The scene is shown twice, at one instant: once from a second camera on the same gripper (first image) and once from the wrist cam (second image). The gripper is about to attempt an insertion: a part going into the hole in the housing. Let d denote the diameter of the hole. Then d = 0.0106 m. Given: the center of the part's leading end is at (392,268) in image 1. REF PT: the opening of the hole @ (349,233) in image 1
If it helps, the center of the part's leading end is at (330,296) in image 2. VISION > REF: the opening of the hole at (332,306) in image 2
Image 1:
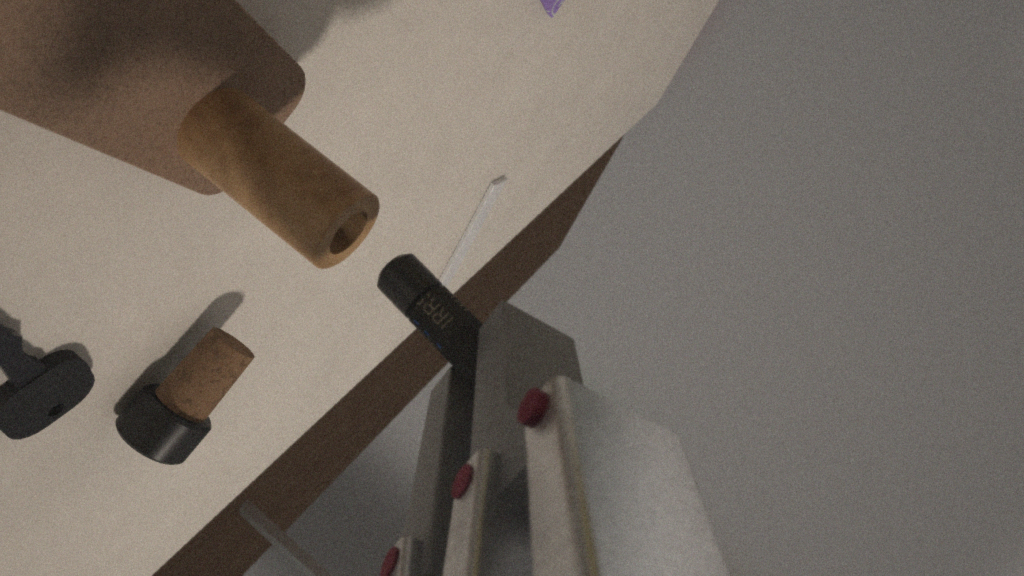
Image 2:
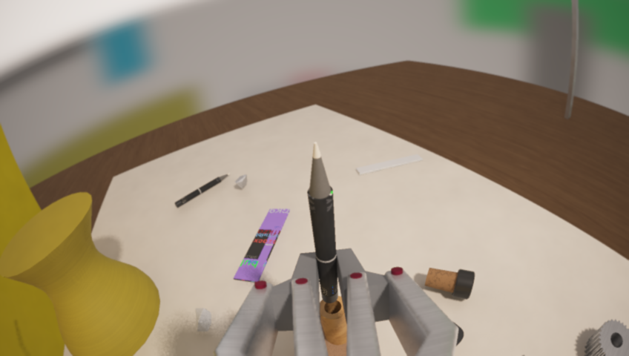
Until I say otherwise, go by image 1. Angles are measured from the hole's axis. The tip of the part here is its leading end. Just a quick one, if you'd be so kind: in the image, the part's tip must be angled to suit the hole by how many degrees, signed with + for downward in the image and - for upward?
+7°
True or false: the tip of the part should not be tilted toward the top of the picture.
True
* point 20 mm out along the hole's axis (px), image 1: (425,293)
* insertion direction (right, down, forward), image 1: [-0.78, -0.61, 0.14]
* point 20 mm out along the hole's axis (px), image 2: (328,287)
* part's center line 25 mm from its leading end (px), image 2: (327,273)
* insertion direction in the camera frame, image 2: [0.15, 0.85, 0.50]
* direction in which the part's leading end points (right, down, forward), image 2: [0.08, 0.79, 0.61]
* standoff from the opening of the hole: 12 mm
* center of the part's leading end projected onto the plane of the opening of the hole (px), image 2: (332,307)
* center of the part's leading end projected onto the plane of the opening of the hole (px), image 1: (347,232)
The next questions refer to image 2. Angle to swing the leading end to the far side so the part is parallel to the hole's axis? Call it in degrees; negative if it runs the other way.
-7
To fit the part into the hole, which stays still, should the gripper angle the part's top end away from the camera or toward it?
Angle the top end 7 degrees away from the camera.
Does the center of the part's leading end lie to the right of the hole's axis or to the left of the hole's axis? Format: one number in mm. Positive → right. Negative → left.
0
